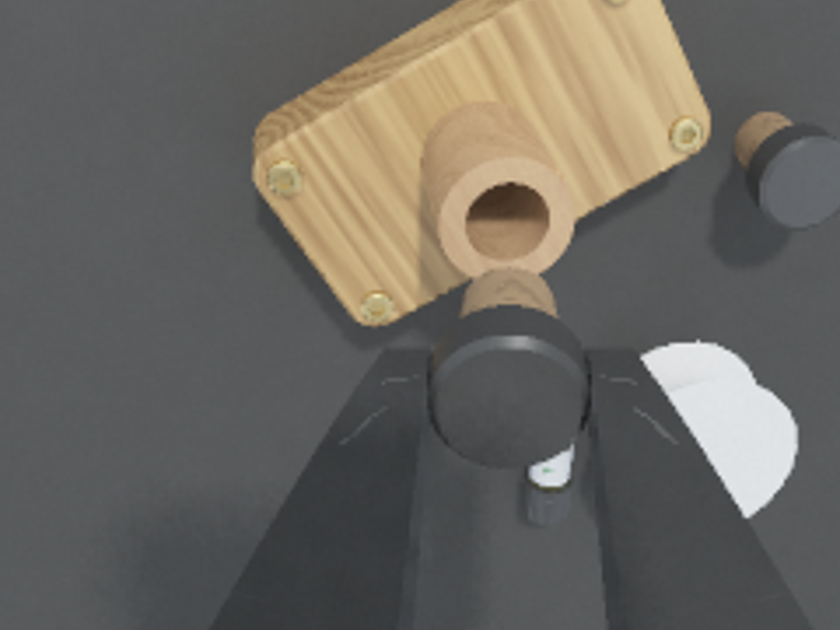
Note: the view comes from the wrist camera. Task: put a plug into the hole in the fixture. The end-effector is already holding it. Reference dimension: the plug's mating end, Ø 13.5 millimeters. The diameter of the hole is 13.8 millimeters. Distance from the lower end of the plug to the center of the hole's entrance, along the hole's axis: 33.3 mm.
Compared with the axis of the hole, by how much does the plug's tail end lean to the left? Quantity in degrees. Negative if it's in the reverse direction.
10
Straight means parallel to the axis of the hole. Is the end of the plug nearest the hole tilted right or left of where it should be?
right
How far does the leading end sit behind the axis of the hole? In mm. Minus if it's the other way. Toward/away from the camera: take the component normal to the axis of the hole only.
-6
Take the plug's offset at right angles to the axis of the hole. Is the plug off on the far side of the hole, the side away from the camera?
No
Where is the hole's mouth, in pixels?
(507, 222)
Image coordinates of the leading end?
(508, 307)
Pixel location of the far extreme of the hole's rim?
(521, 257)
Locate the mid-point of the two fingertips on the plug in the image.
(508, 367)
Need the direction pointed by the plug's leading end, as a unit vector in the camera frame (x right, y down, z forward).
[0.00, -0.55, 0.84]
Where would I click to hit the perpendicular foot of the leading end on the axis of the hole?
(552, 329)
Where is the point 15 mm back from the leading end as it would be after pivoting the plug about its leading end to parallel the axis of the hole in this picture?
(530, 369)
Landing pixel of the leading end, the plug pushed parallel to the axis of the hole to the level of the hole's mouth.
(470, 202)
